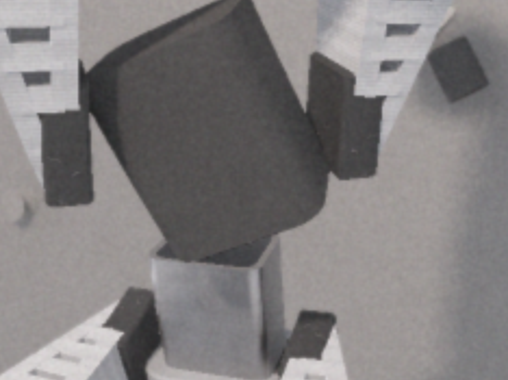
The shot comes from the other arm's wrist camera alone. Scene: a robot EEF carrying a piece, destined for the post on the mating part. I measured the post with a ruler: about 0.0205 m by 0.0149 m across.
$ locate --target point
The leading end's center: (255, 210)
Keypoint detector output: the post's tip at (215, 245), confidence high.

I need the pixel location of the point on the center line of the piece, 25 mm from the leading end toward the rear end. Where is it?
(177, 65)
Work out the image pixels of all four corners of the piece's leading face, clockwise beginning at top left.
(200, 203), (333, 155), (324, 218), (172, 270)
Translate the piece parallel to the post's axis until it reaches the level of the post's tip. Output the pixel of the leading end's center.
(259, 276)
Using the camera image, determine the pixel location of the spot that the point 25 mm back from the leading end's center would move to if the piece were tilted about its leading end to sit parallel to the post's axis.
(249, 46)
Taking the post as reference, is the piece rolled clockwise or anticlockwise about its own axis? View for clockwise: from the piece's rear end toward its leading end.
anticlockwise
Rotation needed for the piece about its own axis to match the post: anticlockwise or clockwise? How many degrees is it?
clockwise, 6°
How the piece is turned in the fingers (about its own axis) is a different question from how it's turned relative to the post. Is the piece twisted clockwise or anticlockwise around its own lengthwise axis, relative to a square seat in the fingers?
clockwise
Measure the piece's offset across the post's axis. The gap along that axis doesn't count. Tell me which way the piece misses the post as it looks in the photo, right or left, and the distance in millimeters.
Right, 7.0 millimeters
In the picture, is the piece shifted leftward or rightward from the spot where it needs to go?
It's shifted rightward.
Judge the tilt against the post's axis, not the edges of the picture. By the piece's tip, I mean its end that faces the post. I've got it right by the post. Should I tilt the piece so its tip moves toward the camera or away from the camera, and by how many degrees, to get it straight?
Tip toward the camera, 3°
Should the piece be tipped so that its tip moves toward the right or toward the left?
Its tip should move toward the left.
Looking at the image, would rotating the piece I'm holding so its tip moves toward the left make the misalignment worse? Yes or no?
No
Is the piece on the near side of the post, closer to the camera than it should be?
Yes
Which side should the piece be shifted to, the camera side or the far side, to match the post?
The far side, 12.3 mm.
